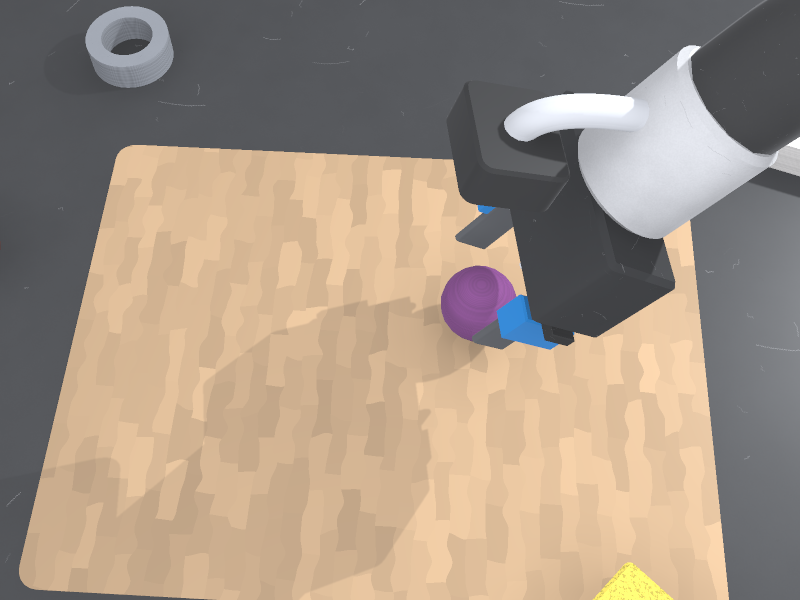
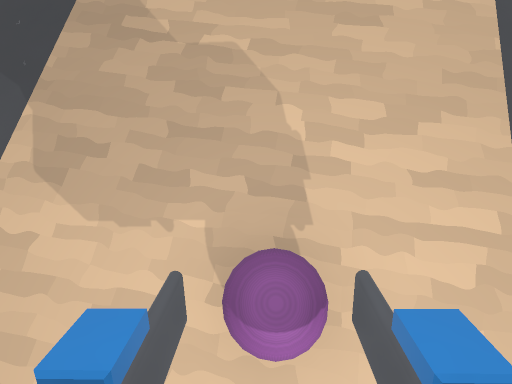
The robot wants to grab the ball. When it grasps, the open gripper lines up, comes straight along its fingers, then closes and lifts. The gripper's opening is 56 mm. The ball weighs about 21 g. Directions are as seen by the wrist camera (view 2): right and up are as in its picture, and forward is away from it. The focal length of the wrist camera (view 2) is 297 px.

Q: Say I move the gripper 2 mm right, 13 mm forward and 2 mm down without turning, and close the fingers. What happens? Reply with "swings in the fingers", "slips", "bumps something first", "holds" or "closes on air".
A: holds
